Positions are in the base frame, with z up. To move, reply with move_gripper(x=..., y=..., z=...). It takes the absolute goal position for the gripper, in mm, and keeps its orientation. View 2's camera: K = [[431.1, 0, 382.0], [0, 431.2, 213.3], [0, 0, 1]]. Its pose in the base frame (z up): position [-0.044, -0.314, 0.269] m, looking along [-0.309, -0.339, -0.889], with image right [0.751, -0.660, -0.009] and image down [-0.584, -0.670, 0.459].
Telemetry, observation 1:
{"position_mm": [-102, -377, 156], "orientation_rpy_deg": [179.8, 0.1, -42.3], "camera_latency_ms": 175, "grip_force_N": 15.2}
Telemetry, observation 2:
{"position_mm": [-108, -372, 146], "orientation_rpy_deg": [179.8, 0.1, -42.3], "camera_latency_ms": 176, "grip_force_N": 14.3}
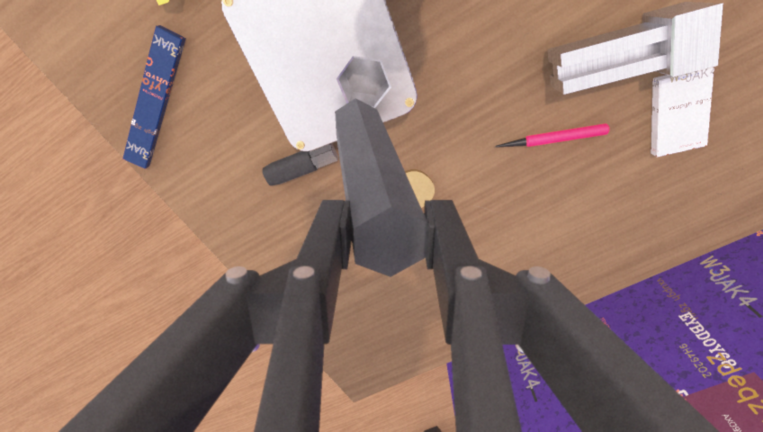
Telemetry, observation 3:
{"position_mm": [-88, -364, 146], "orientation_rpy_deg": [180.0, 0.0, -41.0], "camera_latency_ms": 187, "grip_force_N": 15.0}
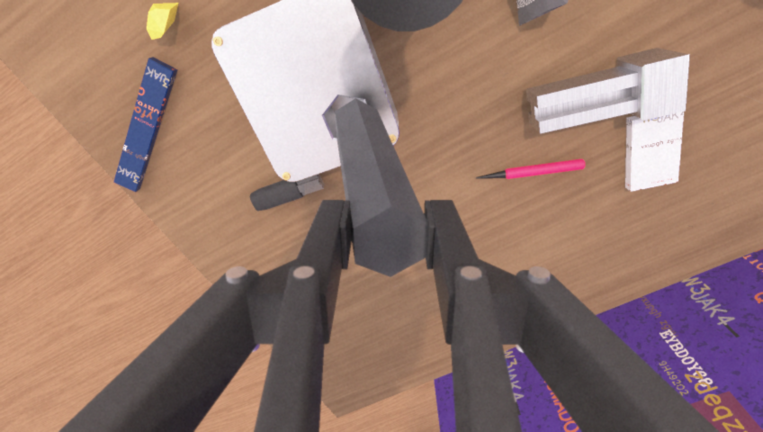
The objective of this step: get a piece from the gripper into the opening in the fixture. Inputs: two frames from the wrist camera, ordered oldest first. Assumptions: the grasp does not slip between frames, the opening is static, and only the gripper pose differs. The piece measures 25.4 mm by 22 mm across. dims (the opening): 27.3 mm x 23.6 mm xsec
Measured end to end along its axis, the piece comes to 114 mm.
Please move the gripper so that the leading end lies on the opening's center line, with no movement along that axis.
move_gripper(x=-94, y=-362, z=146)
